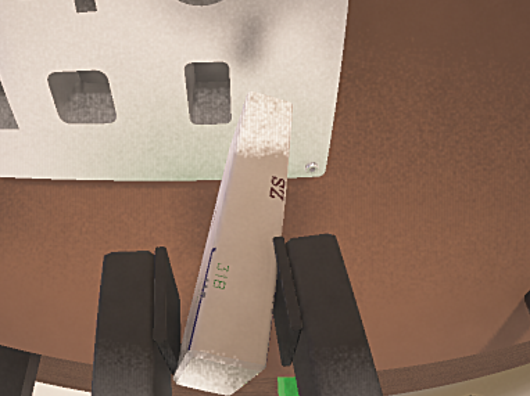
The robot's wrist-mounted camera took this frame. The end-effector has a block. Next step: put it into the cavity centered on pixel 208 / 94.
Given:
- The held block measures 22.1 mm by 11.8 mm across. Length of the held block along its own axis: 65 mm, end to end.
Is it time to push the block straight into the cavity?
No. Tilt the block's back end 9.3° right, pivoting on its tip. Turn it 15.1° counterclockwise, as seen from its back end. Move the block 15 mm left and 6 mm away from the camera. Then push it straight in.
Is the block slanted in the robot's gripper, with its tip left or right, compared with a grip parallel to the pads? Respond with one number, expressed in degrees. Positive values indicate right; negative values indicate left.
14.5
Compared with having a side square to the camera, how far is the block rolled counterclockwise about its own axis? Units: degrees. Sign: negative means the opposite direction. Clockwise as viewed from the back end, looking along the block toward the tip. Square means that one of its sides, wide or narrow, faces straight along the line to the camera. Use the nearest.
-8.5
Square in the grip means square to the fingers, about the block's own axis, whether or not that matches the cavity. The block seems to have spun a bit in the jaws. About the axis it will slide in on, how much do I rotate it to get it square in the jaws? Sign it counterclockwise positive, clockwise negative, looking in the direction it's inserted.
15.0°
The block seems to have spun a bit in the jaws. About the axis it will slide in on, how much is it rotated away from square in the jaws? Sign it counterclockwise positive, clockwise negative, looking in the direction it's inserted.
-15.0°
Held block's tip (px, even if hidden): (259, 127)
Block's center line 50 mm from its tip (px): (228, 301)
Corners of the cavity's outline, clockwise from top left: (183, 62), (229, 61), (231, 123), (190, 124)
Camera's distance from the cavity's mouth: 13.3 cm
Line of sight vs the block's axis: 40.3°
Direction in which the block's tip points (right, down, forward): [0.16, -0.59, 0.79]
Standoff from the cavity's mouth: 23 mm
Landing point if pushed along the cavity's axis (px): (255, 78)
